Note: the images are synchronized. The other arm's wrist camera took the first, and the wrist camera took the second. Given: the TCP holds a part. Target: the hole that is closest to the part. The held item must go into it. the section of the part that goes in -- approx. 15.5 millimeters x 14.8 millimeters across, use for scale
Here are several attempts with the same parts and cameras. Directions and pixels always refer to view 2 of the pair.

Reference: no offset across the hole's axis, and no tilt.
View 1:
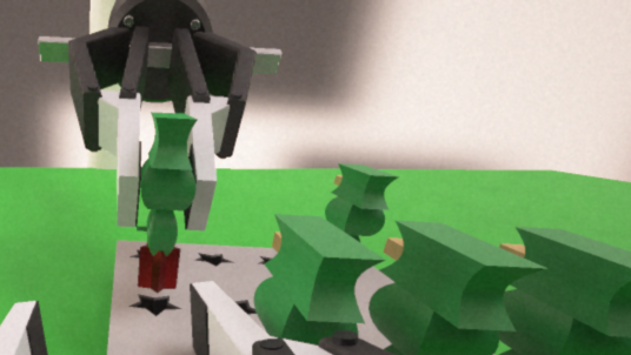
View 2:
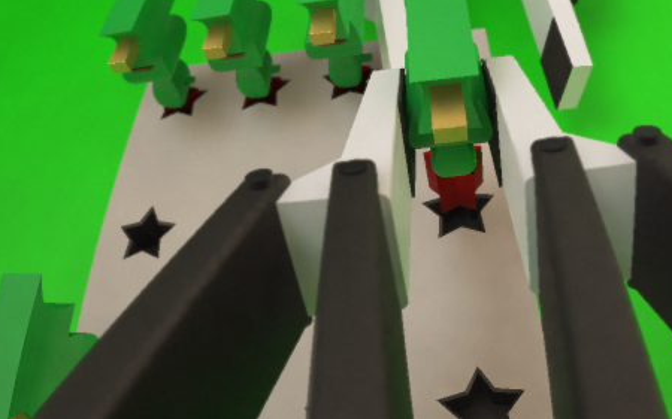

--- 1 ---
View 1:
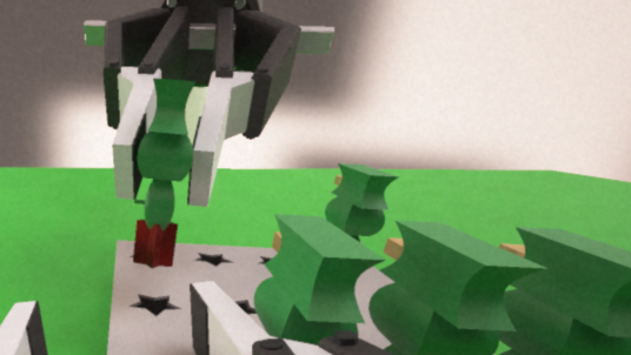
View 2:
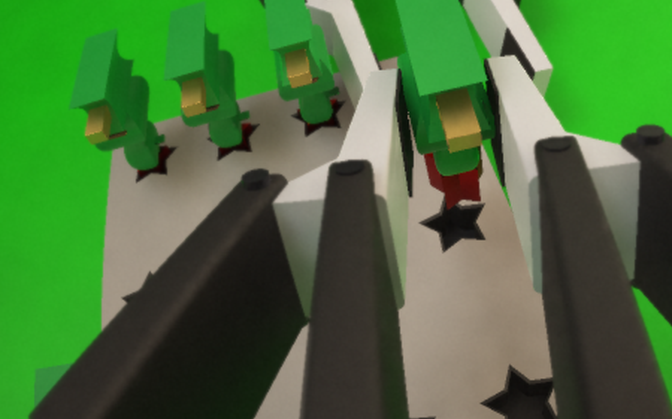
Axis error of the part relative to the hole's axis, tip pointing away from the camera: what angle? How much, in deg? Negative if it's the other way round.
+3.4
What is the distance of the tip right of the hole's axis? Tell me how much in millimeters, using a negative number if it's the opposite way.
+2.2
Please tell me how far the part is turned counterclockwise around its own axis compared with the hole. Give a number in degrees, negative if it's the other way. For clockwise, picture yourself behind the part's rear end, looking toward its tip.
-4.5
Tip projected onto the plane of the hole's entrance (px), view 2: (462, 220)

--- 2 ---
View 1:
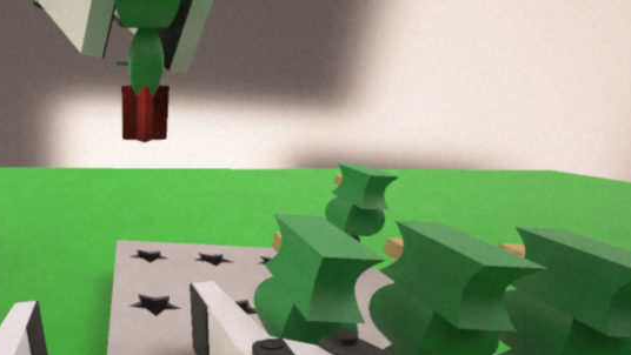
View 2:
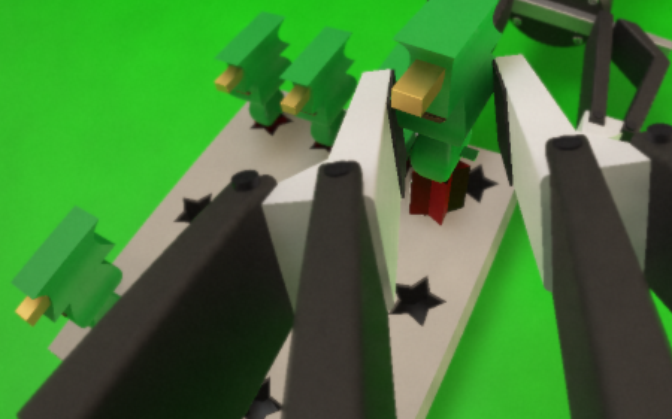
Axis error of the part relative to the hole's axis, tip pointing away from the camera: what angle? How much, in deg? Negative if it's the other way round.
-3.6
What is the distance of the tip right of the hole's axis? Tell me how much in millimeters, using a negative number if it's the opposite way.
+7.4
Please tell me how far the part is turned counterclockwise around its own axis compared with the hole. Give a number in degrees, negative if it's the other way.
-1.1
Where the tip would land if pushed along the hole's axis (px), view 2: (436, 310)
